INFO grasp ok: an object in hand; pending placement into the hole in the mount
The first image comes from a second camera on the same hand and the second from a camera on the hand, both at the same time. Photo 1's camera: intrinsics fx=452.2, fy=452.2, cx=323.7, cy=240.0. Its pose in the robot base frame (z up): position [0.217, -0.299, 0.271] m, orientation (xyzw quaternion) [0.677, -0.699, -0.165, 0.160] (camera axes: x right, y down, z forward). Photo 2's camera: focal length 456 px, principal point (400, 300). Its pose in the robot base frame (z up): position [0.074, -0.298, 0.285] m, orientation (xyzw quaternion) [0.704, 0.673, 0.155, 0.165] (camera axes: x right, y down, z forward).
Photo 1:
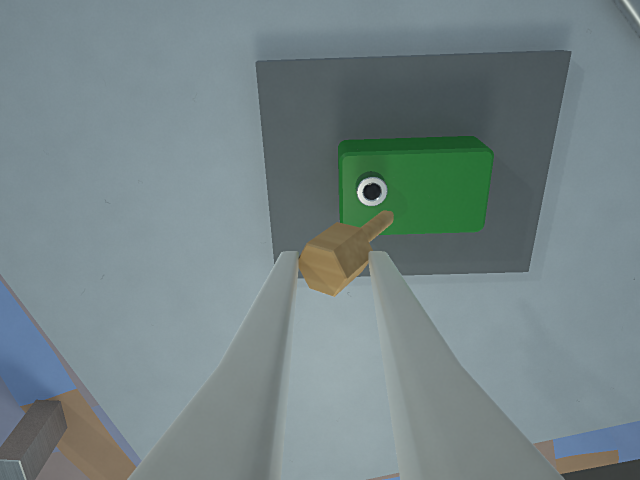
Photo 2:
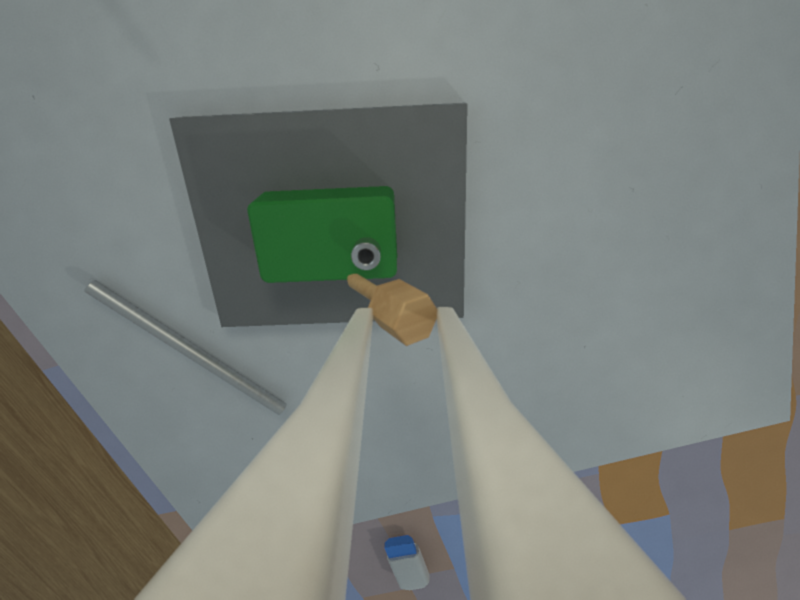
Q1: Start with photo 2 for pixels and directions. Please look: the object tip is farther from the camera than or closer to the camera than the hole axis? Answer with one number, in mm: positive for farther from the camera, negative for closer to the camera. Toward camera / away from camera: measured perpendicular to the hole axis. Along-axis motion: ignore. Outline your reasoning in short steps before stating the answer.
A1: Photo 2: tip at (350, 278), hole at (365, 256)
Photo 1: tip at (390, 214), hole at (372, 192)
Let g be the gap along the axis, d the offset away from photo 2's camera, and s the offset to the right in photo 2
s ≈ -4.5 mm
In photo 2 it looks 9.9 mm out along the axis: 0.36 g + 0.93 d + 0.03 s = 9.9
In photo 1 it looks 10.1 mm out along the axis: 0.36 g - 0.79 d - 0.49 s = 10.1
Solving: g = 24.7 mm, d = 1.2 mm
Final answer: 1.2
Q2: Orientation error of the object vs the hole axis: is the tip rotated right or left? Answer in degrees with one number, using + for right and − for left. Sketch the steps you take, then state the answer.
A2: Tip at (350, 278)
30 mm back along its center line: (388, 302)
If it were straight, that would be at (341, 311)
The difference has a component of 44.2 px right
At about 2.79 px/mm, that's 44.2 / 2.79 = 15.8 mm
Its rear end leans asin(15.8 / 30) = 32° that way, so its tip points left
Final answer: -32
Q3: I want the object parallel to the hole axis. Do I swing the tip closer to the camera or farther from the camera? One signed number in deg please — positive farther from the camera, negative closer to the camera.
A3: -12
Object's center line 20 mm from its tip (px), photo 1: (364, 234)
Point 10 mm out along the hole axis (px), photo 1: (374, 200)
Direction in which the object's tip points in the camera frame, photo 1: [0.55, -0.40, 0.73]
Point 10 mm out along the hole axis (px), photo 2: (364, 264)
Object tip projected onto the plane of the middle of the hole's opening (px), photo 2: (355, 257)
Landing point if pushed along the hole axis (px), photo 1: (382, 192)
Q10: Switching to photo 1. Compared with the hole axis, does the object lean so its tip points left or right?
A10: Right
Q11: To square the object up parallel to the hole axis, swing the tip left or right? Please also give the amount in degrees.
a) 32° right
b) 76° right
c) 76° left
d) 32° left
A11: d
